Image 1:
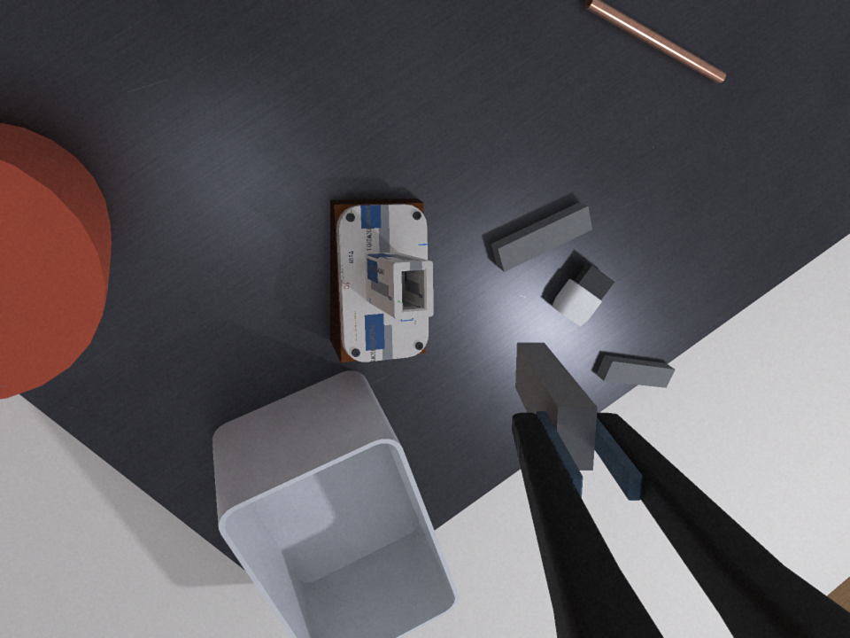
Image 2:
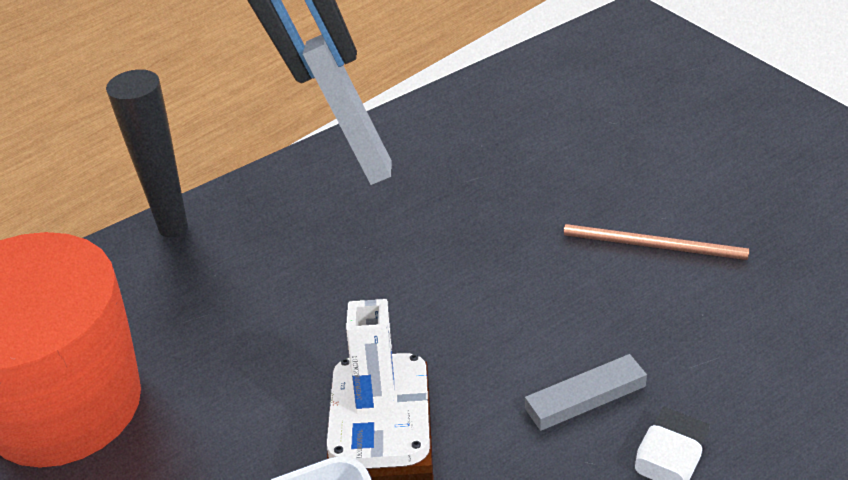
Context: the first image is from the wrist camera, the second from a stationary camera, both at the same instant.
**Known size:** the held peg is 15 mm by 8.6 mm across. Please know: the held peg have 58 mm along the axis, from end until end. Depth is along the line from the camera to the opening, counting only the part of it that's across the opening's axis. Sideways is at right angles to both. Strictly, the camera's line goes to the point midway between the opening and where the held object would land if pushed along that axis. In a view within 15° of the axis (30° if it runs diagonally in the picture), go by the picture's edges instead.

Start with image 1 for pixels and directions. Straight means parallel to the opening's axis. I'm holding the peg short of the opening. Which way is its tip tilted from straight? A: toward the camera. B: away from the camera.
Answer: B
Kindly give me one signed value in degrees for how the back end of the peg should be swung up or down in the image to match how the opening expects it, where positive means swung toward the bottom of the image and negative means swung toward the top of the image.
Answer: -9°
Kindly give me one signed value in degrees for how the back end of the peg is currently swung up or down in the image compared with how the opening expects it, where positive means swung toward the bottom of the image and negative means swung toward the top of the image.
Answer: +9°
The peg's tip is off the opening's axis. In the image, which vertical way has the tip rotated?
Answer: Up
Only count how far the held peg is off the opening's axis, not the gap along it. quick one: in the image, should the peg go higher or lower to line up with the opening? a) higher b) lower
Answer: a
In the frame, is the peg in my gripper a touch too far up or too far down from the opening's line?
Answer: down
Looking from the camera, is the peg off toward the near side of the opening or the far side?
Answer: Far side
